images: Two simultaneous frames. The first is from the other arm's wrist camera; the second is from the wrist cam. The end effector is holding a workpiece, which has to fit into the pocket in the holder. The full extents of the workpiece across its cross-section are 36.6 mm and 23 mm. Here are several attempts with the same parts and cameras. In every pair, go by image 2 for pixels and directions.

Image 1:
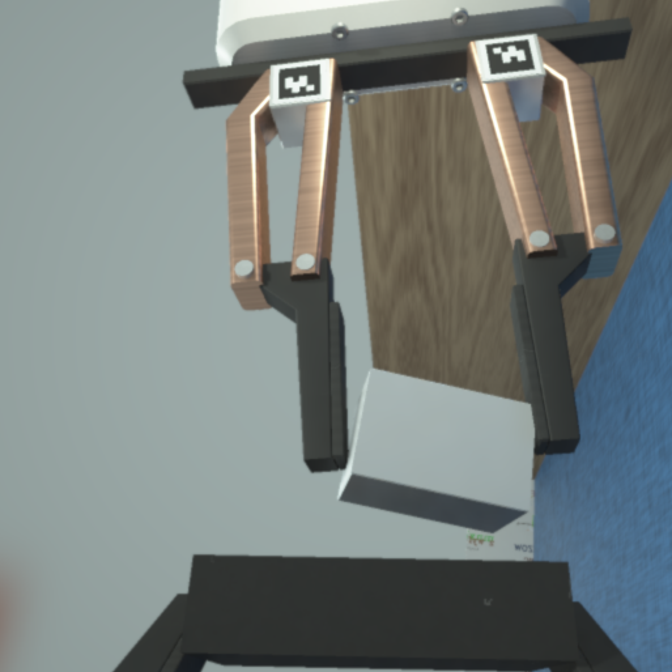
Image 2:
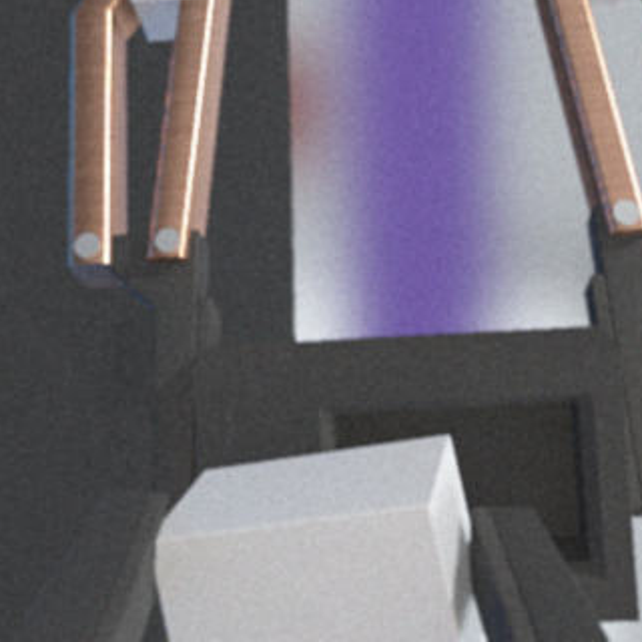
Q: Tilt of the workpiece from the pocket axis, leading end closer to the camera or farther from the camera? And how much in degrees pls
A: 0°

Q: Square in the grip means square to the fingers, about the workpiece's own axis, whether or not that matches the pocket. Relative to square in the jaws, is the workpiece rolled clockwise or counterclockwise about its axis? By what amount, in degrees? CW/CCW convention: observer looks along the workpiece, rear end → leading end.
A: Counterclockwise, 15°

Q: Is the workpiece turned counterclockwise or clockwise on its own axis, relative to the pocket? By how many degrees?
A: Counterclockwise, 9°

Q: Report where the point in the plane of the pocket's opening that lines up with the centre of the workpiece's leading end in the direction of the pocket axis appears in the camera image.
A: (346, 491)

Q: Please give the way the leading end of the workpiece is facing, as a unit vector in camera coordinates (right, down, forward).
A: [0.23, -0.01, 0.97]

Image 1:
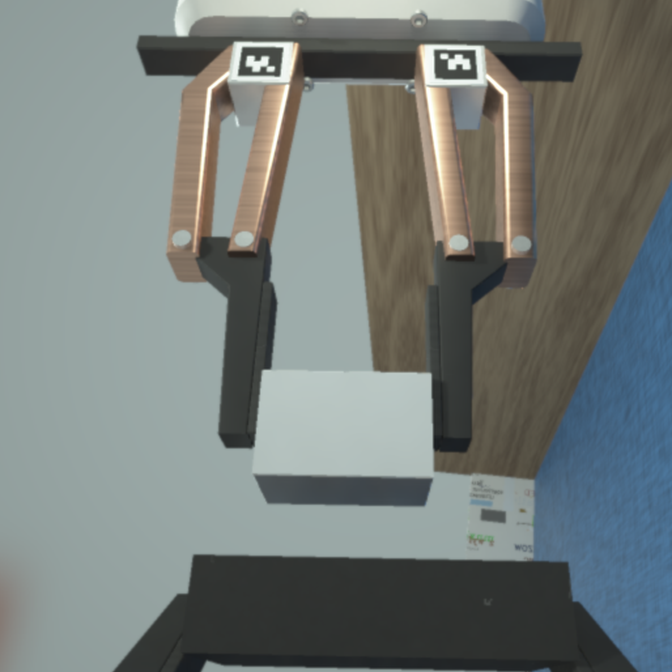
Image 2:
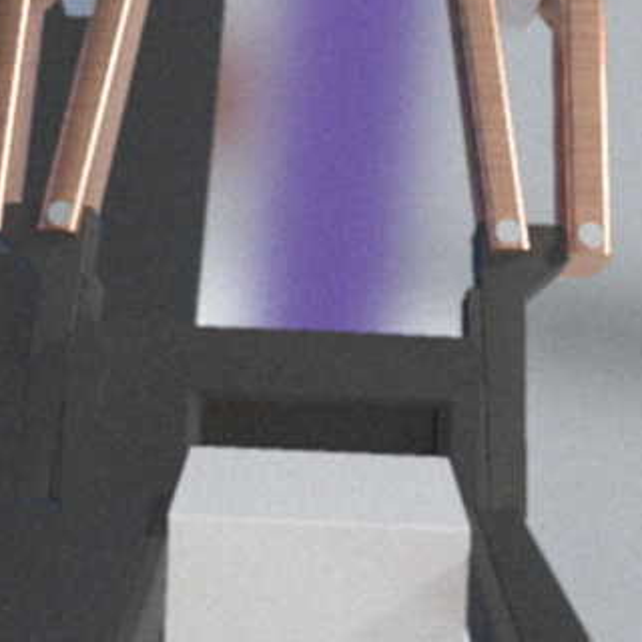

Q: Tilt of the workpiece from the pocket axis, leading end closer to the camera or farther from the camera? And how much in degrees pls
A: 0°

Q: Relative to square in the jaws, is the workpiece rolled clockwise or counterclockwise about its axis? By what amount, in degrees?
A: 0°

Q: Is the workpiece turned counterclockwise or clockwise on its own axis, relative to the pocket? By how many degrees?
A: 0°

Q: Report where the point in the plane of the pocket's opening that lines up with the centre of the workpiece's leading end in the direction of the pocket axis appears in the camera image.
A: (316, 484)

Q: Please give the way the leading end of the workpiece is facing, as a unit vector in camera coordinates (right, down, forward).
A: [0.02, 0.00, 1.00]

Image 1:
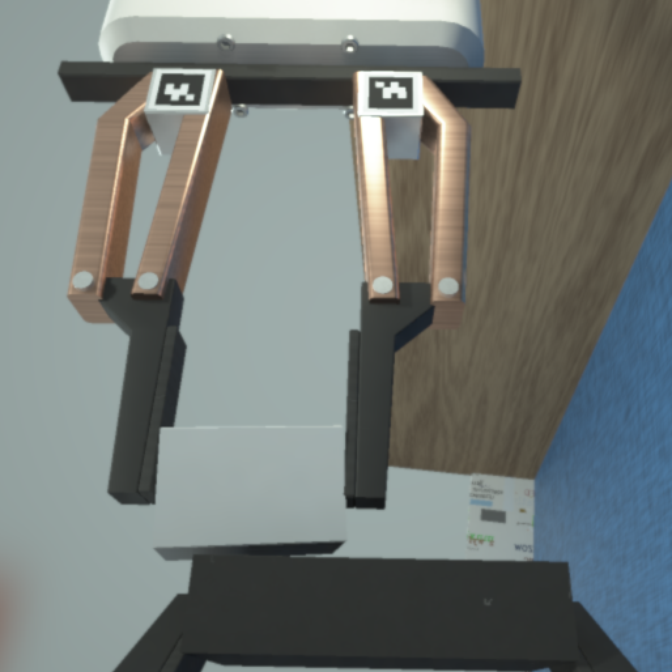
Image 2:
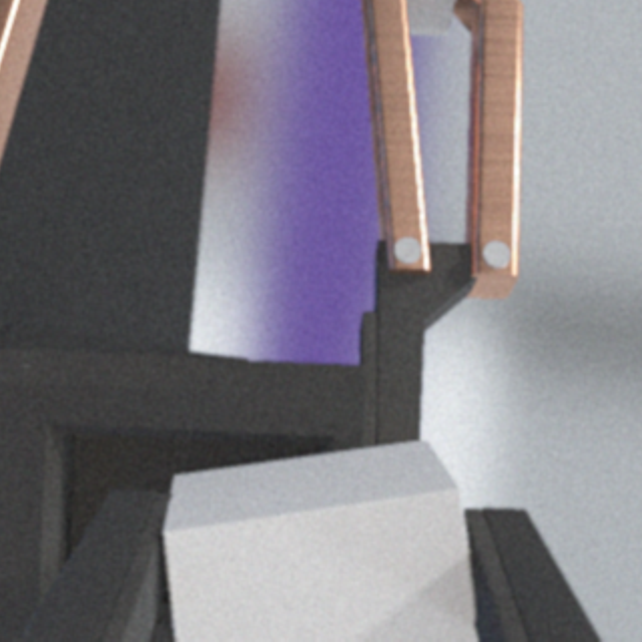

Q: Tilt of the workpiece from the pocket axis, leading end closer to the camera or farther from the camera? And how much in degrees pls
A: Farther, 6°

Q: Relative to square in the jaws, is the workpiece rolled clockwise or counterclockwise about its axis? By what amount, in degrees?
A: Counterclockwise, 9°

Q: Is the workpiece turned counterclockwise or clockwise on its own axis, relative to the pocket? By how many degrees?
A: Counterclockwise, 9°

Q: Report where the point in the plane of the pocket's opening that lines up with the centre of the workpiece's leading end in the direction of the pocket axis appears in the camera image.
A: (312, 526)

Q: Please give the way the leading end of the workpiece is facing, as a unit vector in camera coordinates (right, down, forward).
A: [-0.06, 0.09, 0.99]

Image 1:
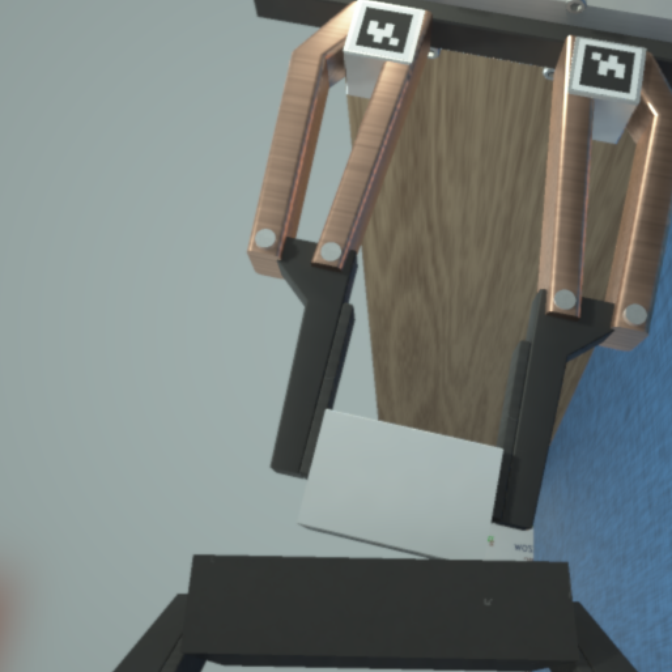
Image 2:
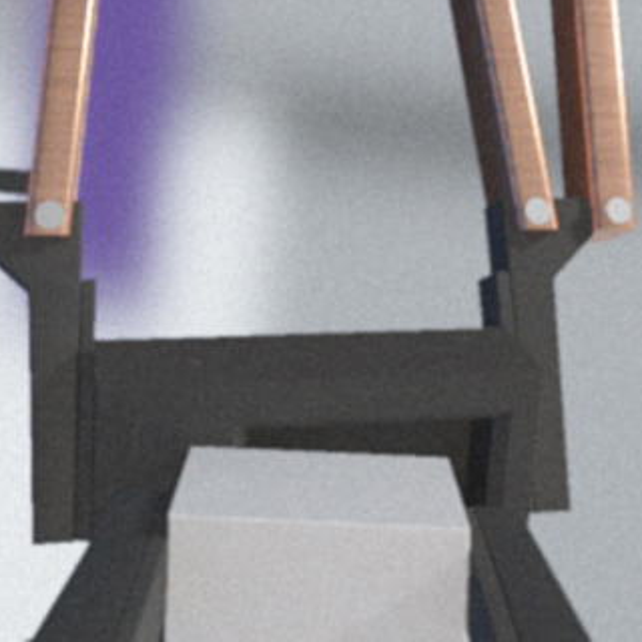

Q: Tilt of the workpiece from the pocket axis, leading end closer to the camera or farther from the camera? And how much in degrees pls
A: Farther, 14°

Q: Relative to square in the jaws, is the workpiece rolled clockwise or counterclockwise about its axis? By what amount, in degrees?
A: 0°

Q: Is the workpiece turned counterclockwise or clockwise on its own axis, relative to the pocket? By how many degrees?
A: 0°

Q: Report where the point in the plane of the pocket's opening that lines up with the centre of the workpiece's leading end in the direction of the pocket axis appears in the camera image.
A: (308, 508)

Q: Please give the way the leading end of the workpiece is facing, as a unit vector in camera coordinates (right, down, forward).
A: [0.02, 0.00, 1.00]
